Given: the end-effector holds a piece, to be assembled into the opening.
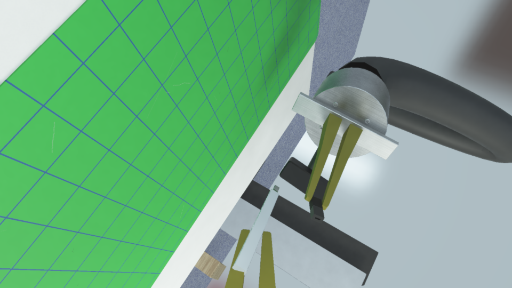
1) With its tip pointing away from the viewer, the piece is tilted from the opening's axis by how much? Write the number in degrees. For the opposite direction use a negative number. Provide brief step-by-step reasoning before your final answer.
Tip at (277, 186)
50 mm back along its center line: (257, 230)
If it were straight, that would be at (272, 237)
The difference has a component of 6.3 px toward the viewer
At about 1.75 px/mm, that's 6.3 / 1.75 = 3.6 mm
Its rear end leans asin(3.6 / 50) = 4° that way, so its tip points away from the viewer
Final answer: 4
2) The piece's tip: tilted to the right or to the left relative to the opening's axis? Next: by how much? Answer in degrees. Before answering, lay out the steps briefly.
Tip at (277, 186)
50 mm back along its center line: (257, 230)
If it were straight, that would be at (272, 237)
The difference has a component of 15.0 px to the left
At about 2.08 px/mm, that's 15.0 / 2.08 = 7.2 mm
Its rear end leans asin(7.2 / 50) = 8° that way, so its tip points to the right
Final answer: 8 deg right
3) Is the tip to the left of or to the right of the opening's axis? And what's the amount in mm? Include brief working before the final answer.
Tip at (277, 186), opening at (317, 218)
Gap along the axis ≈ 0.4 mm
Pushed straight in, it lands at (277, 186)
Its miss has a component of 39.2 px to the left
Scale that way ≈ 1.58 px/mm
Offset = 39.2 / 1.58 = 24.8 mm
Final answer: 24.8 mm left
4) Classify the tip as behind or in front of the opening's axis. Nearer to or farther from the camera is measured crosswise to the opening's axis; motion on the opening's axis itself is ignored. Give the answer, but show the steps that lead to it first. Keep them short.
Tip at (277, 186), opening at (317, 218)
Gap along the axis ≈ 0.4 mm
Pushed straight in, it lands at (277, 186)
Its miss has a component of 33.2 px toward the viewer
Scale that way ≈ 1.36 px/mm
Offset = 33.2 / 1.36 = 24.4 mm
Final answer: in front
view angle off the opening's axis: 34 deg
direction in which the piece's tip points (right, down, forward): [0.25, -0.29, 0.92]
